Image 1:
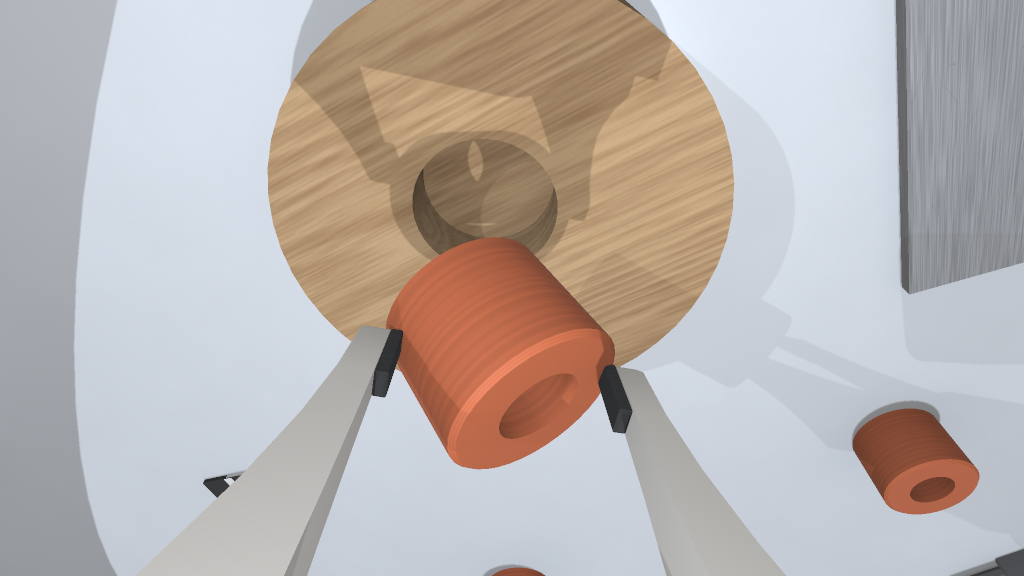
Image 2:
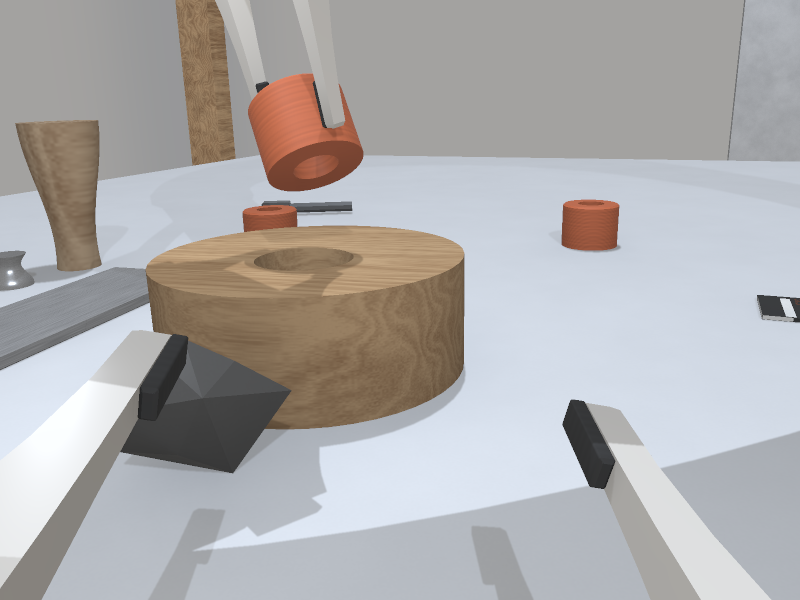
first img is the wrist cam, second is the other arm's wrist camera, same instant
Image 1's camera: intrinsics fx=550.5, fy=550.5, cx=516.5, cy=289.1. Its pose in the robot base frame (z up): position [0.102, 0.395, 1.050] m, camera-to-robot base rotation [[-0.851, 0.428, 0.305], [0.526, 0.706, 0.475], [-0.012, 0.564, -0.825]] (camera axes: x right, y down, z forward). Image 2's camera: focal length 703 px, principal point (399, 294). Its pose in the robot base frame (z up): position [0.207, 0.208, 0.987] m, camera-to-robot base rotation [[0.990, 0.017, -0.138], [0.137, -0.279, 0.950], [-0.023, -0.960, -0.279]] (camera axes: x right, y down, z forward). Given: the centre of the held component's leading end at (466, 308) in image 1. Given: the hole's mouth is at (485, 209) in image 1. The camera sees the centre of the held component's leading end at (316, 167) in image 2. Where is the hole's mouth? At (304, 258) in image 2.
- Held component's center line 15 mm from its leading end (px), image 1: (505, 360)
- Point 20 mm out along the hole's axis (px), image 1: (479, 252)
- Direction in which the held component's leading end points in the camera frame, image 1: [-0.52, -0.62, 0.58]
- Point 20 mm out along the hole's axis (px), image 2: (300, 201)
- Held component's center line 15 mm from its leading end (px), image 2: (304, 129)
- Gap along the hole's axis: 31 mm
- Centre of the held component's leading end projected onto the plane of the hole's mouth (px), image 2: (321, 255)
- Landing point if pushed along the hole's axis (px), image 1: (477, 233)
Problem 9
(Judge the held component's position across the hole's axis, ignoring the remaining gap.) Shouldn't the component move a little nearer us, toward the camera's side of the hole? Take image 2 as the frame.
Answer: Yes
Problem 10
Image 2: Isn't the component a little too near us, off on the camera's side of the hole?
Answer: No
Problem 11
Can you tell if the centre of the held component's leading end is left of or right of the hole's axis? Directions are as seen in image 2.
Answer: Right
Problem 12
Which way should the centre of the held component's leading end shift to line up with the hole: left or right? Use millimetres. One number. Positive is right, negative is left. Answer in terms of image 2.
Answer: -6
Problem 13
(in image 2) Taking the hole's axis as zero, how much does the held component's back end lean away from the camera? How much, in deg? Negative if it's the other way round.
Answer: 32
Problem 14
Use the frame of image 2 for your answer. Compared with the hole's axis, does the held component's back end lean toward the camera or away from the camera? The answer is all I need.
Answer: Away
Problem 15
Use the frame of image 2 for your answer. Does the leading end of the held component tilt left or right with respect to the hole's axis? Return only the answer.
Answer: Right
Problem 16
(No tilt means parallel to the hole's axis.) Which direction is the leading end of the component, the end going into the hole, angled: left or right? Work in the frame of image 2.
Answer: right
